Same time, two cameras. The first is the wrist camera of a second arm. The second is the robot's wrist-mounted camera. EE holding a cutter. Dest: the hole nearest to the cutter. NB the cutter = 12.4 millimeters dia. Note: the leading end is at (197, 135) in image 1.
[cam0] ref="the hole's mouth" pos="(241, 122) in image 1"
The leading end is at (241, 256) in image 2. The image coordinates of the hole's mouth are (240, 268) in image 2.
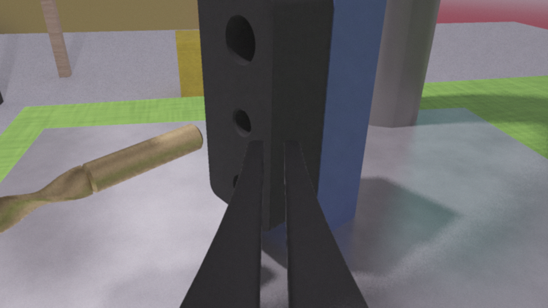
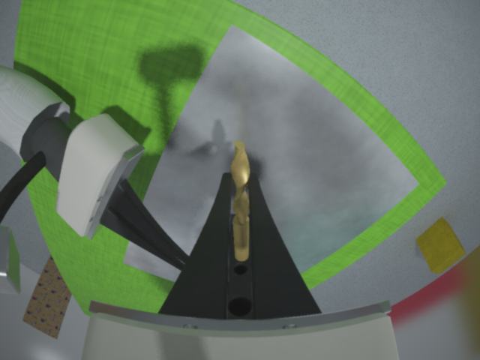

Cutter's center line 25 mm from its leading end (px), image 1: (147, 155)
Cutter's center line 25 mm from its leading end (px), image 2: (241, 239)
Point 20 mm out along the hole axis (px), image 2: (240, 258)
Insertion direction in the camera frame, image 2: [0.01, 0.78, 0.63]
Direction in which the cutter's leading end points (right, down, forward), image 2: [0.02, 0.82, 0.58]
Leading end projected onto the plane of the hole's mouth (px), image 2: (241, 268)
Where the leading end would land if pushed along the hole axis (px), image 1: (239, 121)
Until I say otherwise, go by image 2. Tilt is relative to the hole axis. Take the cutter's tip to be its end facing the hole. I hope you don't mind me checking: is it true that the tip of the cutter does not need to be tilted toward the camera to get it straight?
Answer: Yes
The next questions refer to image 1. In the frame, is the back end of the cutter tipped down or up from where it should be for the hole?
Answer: down
